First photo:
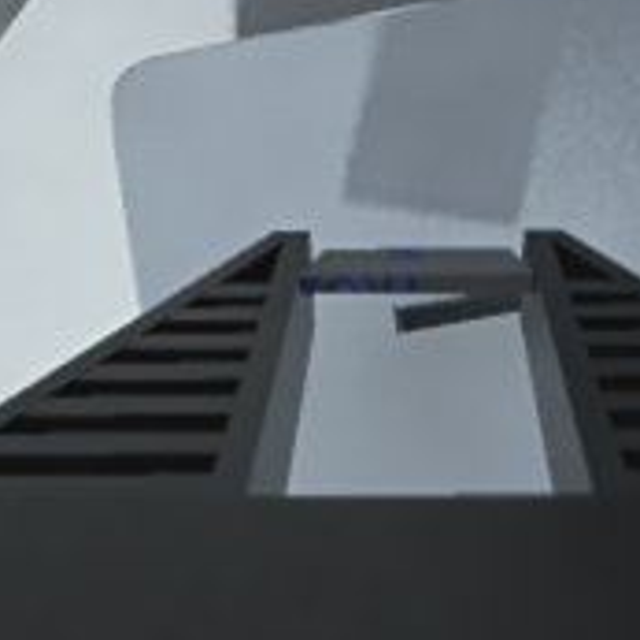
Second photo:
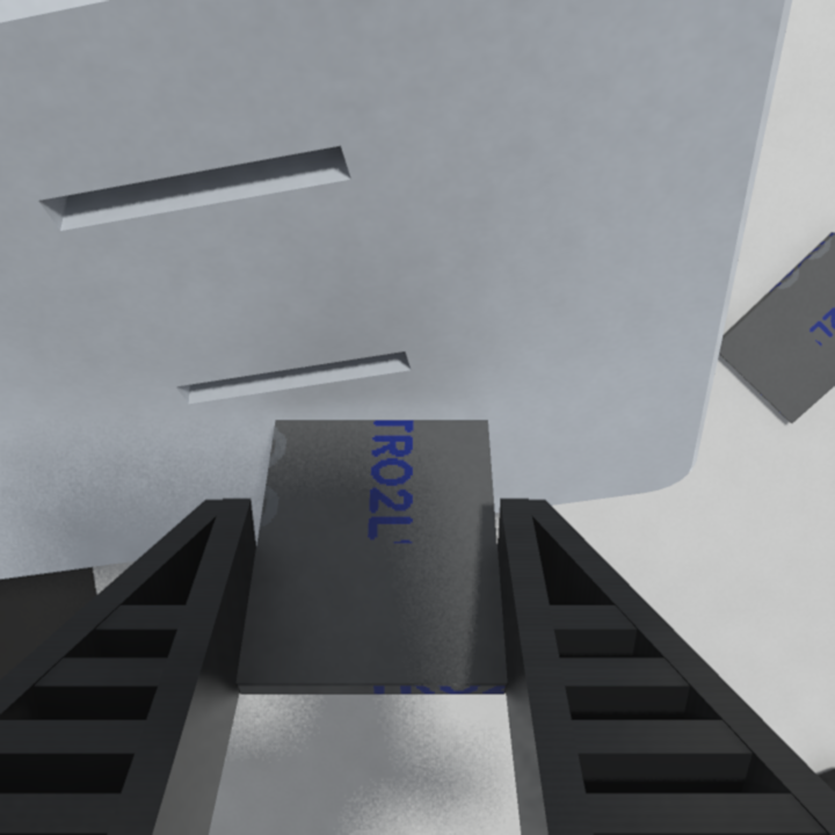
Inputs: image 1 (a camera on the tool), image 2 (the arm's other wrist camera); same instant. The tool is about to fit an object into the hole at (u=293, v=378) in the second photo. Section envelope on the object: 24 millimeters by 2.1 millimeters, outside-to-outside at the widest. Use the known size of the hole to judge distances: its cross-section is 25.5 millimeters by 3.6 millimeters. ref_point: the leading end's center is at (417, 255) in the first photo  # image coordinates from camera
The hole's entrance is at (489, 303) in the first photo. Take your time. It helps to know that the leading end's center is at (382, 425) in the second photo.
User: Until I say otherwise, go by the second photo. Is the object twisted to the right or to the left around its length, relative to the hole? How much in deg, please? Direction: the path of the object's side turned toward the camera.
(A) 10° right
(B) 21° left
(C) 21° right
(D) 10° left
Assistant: A
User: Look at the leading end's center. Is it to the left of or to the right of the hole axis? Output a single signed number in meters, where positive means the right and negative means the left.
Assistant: 0.010
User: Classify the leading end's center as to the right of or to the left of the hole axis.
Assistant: right
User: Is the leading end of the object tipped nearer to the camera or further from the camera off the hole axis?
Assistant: further
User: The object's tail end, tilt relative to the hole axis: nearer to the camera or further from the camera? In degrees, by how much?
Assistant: nearer, 11°
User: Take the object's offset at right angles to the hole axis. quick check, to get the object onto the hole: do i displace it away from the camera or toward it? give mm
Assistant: toward the camera, 5 mm
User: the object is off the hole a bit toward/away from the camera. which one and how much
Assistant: away, 5 mm
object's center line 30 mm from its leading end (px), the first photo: (417, 281)
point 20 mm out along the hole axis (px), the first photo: (489, 292)
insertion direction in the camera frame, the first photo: [0.07, 0.09, 0.99]
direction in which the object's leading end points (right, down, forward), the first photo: [0.00, -0.10, 1.00]
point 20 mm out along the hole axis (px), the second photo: (292, 547)
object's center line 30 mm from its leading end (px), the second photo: (372, 669)
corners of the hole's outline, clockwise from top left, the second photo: (175, 386), (405, 351), (411, 370), (188, 404)
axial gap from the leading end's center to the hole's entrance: 0.003 m
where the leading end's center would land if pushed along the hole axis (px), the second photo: (381, 403)
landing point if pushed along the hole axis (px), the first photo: (418, 258)
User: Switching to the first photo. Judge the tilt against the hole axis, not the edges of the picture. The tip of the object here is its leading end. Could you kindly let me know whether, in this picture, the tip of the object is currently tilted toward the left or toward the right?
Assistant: The tip is tilted toward the left.
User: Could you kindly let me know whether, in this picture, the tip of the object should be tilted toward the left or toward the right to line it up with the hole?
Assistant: The tip should be tilted toward the right.
